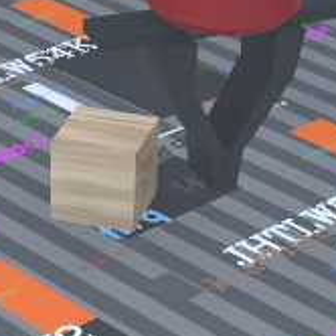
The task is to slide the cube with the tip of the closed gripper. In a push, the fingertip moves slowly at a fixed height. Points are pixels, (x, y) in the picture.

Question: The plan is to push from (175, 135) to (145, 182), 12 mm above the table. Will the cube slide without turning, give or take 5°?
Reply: No
